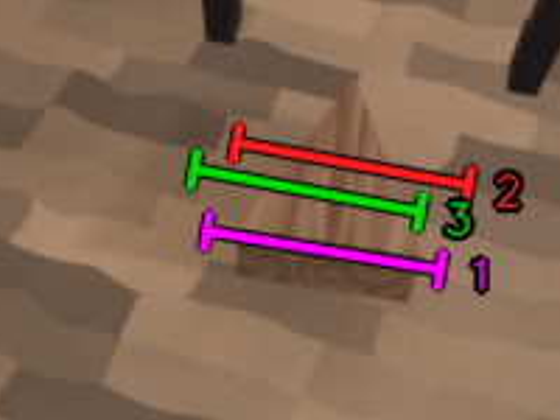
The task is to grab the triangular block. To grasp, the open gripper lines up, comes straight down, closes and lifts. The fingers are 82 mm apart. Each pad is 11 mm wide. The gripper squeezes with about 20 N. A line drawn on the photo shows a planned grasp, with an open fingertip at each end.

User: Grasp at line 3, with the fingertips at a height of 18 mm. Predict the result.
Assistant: It's held firmly, and lifts cleanly.
